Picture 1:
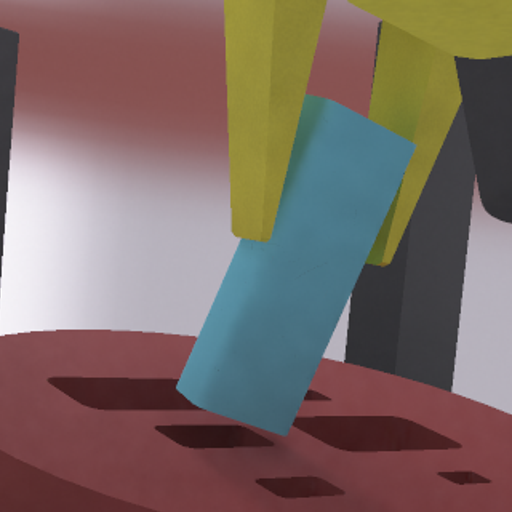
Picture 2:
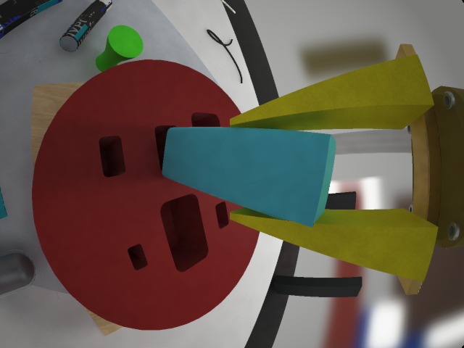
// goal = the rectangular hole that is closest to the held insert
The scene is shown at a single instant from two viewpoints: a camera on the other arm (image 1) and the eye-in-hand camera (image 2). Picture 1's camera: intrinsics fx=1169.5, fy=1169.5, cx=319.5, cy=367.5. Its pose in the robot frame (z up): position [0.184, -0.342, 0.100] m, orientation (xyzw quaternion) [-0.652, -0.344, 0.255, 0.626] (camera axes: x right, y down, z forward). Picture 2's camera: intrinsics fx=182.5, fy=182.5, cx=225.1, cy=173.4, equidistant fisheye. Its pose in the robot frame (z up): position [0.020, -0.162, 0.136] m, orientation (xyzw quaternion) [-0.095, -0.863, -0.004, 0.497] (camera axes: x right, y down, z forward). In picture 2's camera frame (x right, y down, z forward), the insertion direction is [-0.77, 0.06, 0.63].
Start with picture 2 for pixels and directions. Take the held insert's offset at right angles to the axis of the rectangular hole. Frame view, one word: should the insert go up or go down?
up
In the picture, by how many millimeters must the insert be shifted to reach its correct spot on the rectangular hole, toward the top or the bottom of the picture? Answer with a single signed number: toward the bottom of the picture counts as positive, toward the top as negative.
-4.0 mm
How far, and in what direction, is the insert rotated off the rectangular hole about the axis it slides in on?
11 degrees clockwise
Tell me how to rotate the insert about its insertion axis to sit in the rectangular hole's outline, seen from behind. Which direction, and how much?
Counterclockwise, 11 degrees
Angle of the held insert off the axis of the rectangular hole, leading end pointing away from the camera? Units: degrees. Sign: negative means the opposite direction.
+5
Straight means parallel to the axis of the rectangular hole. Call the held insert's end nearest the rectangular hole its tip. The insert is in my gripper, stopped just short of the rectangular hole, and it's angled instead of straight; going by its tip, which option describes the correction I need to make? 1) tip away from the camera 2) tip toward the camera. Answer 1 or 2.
2
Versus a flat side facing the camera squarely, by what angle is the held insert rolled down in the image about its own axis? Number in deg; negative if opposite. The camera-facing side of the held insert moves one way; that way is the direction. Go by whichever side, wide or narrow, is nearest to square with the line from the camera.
+3
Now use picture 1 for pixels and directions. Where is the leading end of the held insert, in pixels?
x=231, y=411
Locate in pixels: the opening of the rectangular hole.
x=215, y=435
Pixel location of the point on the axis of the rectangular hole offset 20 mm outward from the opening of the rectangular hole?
x=229, y=360
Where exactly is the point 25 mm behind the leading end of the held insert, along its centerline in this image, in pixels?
x=271, y=322
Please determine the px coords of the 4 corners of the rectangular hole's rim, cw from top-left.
x=148, y=425, x=241, y=424, x=280, y=446, x=185, y=448
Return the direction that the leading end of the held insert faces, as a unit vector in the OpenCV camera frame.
[-0.41, 0.91, 0.09]
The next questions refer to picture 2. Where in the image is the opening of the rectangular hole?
x=169, y=148
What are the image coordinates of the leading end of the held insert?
x=177, y=153
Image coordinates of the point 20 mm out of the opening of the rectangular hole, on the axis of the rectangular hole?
x=190, y=142
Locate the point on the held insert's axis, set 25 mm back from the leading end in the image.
x=206, y=158
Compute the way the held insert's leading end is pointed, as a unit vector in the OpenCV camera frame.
[-0.75, -0.18, 0.64]
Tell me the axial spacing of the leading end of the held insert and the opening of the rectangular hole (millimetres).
6.3
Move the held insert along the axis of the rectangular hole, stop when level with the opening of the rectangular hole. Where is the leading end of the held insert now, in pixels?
x=171, y=154
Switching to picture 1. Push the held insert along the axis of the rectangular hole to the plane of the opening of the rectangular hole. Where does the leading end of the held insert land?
x=227, y=435
